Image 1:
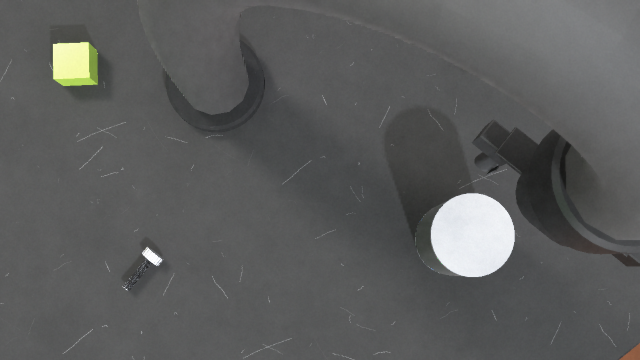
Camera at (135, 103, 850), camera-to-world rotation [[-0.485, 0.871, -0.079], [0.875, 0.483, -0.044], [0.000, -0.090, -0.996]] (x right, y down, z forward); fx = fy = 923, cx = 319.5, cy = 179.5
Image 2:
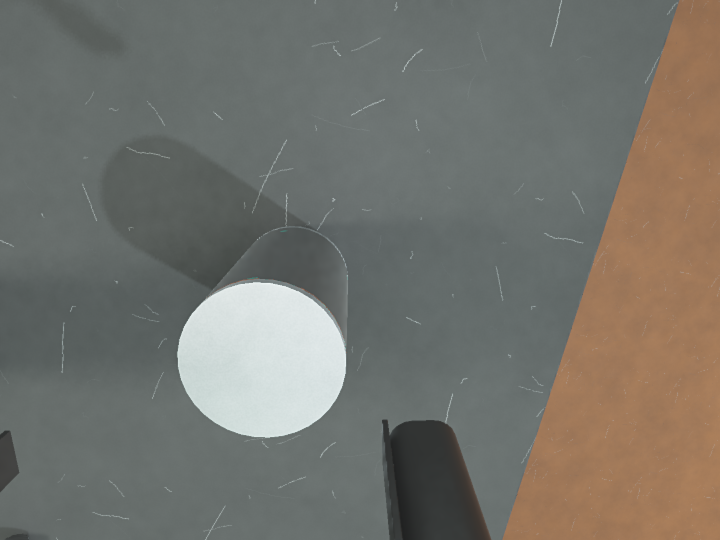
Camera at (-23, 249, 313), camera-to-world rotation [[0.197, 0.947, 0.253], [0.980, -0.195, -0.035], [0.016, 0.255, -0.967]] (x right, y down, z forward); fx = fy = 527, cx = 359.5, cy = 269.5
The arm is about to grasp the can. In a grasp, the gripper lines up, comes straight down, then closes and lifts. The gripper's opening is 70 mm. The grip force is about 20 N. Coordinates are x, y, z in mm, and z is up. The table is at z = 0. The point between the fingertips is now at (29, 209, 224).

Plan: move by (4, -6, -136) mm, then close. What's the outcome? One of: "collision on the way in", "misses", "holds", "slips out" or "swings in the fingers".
slips out
